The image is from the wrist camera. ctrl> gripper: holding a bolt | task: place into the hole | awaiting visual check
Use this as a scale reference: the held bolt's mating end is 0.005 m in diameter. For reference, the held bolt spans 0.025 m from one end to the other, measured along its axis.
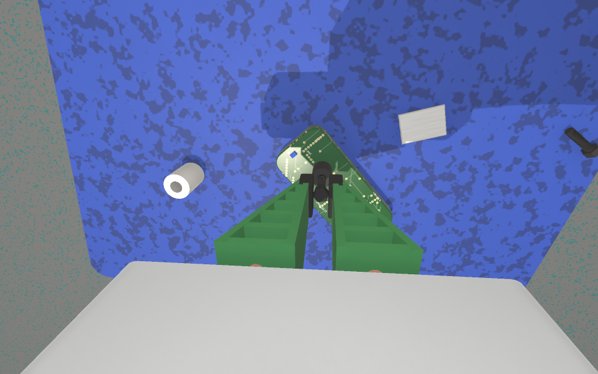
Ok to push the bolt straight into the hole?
Yes. It's lined up and straight, so push it straight in.
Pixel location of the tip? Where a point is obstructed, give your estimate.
[321, 179]
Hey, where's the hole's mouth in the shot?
[321, 178]
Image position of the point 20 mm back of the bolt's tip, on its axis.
[321, 192]
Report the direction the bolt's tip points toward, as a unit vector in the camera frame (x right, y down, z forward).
[0.08, -0.40, 0.91]
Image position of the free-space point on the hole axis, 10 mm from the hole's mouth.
[321, 184]
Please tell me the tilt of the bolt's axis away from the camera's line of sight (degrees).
22°
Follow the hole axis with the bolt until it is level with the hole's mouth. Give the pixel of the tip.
[321, 179]
